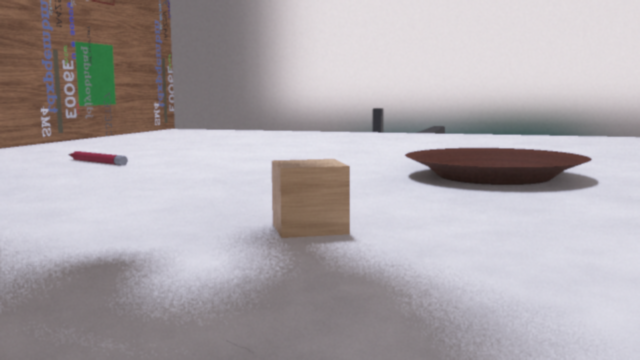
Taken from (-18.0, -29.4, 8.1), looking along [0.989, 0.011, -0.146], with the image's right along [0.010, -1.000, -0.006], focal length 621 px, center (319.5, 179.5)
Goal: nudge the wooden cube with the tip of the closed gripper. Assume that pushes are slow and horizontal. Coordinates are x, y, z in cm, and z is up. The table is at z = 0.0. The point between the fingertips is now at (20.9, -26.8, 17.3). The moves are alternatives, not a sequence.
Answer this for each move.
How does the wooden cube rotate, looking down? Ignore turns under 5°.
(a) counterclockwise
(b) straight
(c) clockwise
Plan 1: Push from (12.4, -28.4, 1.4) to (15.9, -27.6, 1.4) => c
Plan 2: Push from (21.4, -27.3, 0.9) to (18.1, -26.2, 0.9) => a
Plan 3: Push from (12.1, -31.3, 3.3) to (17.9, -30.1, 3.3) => a
